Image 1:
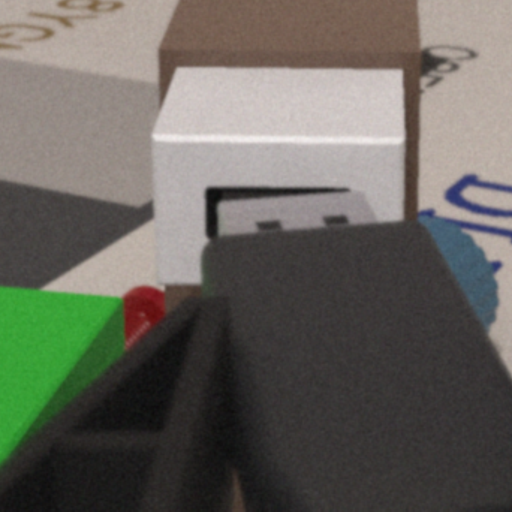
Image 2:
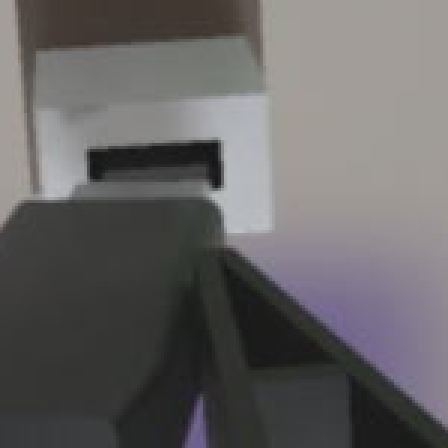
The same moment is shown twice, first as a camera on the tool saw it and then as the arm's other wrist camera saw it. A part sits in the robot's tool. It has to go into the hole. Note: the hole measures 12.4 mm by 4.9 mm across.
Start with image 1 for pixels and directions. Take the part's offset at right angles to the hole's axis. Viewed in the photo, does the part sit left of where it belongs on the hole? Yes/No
No

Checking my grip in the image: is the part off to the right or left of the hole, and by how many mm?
Right, 1.2 mm

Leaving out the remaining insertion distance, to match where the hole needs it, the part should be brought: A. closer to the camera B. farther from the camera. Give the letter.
B

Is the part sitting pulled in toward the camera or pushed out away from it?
Pulled in toward the camera, 1.7 mm.

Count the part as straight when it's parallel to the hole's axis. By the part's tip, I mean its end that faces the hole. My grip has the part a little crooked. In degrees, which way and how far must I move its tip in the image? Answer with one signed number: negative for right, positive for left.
-12°

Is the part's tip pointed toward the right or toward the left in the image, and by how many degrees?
Toward the left, 12°
